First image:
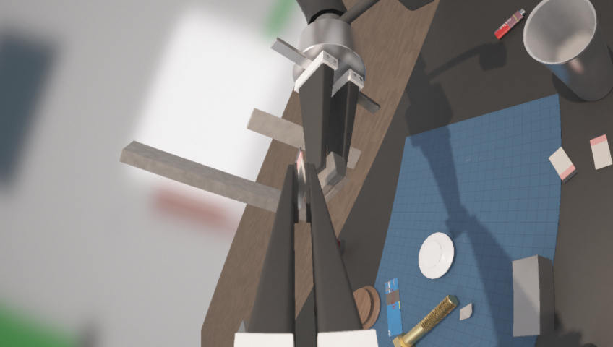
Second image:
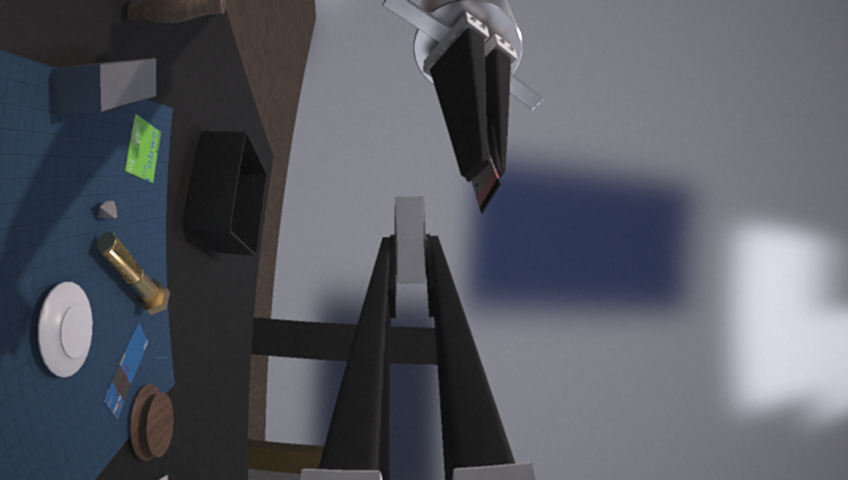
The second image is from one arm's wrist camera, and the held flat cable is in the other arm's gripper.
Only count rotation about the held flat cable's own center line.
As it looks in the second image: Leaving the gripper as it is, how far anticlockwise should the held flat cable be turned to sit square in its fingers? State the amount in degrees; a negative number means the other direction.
-15
